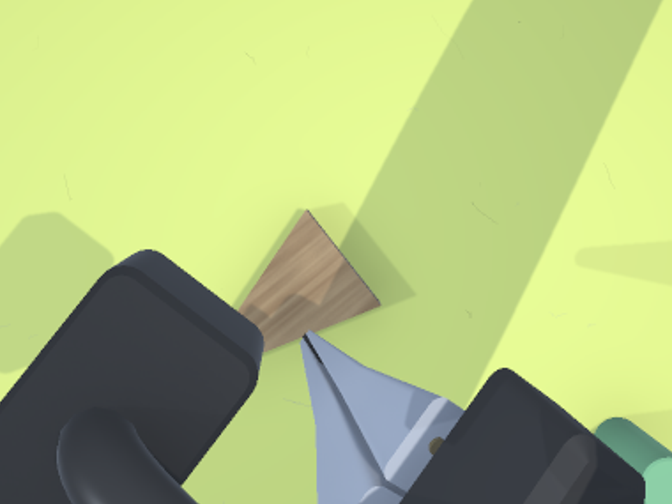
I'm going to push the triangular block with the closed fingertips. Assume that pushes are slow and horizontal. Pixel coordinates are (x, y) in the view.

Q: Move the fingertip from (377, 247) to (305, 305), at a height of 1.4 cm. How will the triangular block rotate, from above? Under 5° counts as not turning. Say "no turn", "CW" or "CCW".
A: CW
